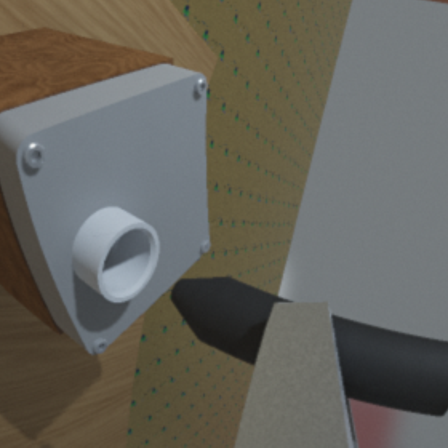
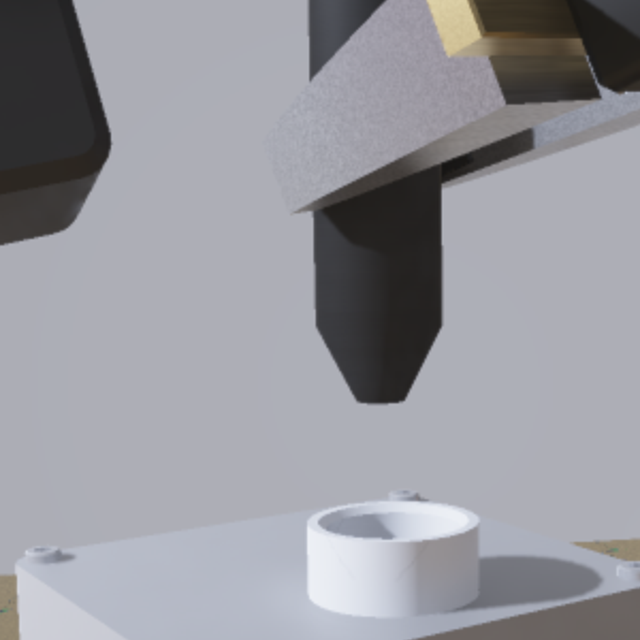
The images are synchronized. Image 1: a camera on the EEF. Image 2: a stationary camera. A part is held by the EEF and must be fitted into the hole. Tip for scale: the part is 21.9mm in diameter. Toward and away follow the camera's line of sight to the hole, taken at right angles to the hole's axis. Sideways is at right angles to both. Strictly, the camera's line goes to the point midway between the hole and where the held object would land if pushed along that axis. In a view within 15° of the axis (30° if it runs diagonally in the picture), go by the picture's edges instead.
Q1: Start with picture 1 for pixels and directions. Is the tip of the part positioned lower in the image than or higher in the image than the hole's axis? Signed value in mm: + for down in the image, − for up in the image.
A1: -0.3

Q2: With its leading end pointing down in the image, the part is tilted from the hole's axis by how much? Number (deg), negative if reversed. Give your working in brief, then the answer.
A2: Leading end at (178, 290)
50 mm back along its center line: (341, 356)
If it were straight, that would be at (341, 357)
The difference has a component of 1.1 px up in the image
At about 3.51 px/mm, that's 1.1 / 3.51 = 0.3 mm
Its tail end leans asin(0.3 / 50) = 0° that way
Answer: 0

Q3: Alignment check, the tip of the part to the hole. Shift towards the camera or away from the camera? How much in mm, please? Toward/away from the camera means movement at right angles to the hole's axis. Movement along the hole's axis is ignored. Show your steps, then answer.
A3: Picture 1: leading end at (178, 290), hole at (130, 263)
Picture 2: leading end at (380, 400), hole at (393, 520)
Let g be the gap along the axis, d the offset away from picture 1's camera, and s the offset downward in picture 1
s ≈ -0.3 mm
In picture 1 it looks 16.0 mm out along the axis: 0.82 g + 0.57 d = 16.0
In picture 2 it looks 20.6 mm out along the axis: 0.97 g + 0.21 d - 0.1 s = 20.6
Solving: g = 22.0 mm, d = -3.5 mm
Answer: away, 3.5 mm

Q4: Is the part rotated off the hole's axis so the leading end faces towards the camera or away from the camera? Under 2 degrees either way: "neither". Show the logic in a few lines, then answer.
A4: If it were straight, the part would be seen about 63° from end-on
It's seen about 64° from end-on
Its tail end leans 64 - 63 = 1° away from the camera, so its leading end points towards the camera
Answer: neither
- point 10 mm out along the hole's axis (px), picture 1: (153, 277)
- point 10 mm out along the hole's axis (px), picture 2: (392, 465)
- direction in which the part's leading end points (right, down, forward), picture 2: [0.02, 0.99, 0.12]
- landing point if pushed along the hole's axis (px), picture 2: (382, 524)
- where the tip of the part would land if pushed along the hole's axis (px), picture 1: (125, 259)
